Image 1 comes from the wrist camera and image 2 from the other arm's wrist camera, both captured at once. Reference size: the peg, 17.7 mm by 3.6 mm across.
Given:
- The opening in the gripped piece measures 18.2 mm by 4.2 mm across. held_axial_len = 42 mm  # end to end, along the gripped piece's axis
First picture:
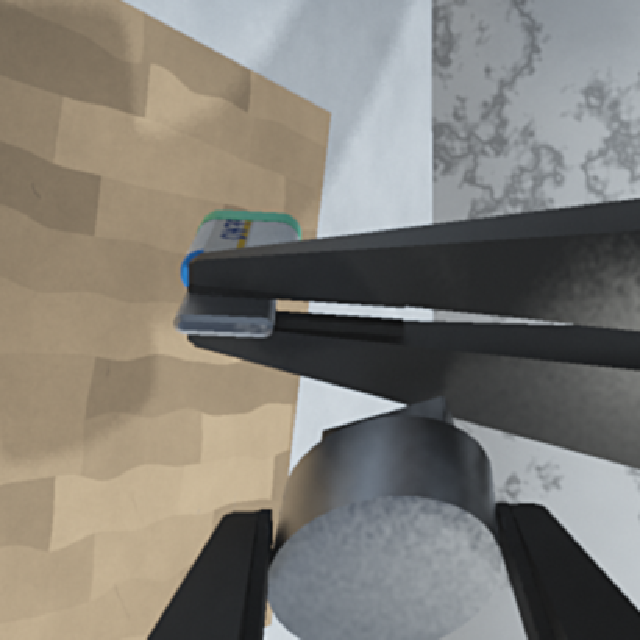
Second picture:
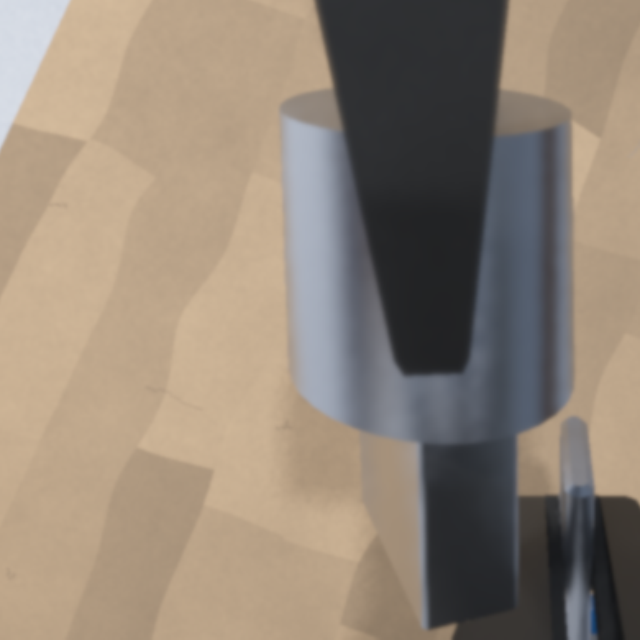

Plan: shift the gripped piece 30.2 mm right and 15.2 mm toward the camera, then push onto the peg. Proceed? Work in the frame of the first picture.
Not yet. That move goes the wrong way. Swing the gripped piece's rear end 5 deg right, pivoting on its leading end. Turn it 22 deg clockwise, as seen from its rear end. Shift the gripped piece 30.2 mm left and 15.2 mm toward the camera. Then slide it straight on.
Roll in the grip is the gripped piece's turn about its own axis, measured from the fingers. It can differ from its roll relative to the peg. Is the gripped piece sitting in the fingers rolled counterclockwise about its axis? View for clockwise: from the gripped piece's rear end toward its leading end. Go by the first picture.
yes
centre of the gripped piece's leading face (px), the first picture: (389, 434)
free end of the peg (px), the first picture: (222, 327)
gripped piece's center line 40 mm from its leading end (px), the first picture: (382, 568)
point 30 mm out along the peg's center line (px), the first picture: (201, 399)
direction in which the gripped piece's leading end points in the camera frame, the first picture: [0.04, -0.26, 0.96]
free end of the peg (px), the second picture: (576, 449)
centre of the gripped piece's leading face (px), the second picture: (433, 550)
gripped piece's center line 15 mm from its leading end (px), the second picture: (429, 404)
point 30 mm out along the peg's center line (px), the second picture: (581, 224)
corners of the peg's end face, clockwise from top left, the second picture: (566, 416), (580, 416), (587, 485), (572, 485)
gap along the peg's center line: 8.2 mm
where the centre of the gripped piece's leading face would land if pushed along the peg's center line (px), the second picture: (435, 620)
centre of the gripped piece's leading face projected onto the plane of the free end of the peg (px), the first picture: (387, 413)
